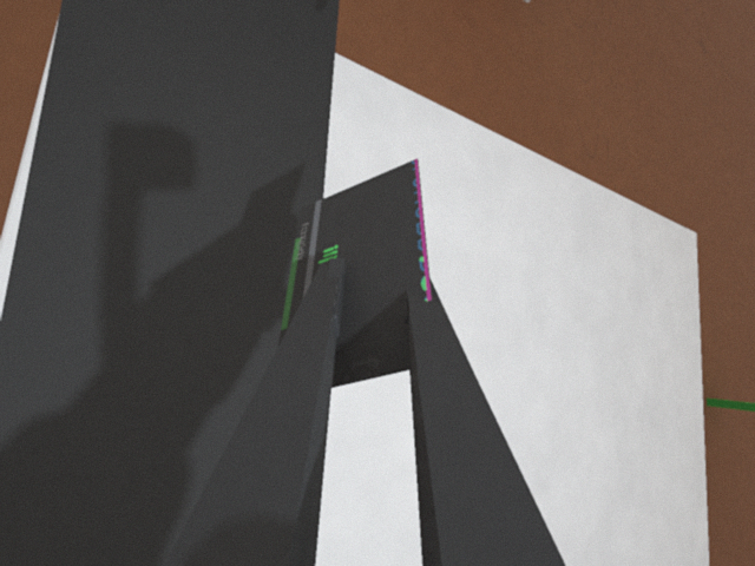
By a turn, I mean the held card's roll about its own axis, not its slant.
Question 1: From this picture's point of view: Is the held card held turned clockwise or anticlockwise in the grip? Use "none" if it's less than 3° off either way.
Anticlockwise
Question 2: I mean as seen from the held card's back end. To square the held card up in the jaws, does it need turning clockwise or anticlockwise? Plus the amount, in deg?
28° clockwise
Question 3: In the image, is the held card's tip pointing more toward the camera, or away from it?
Away
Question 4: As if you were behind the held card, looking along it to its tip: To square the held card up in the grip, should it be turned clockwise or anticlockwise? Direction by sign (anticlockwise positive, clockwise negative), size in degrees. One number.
-28
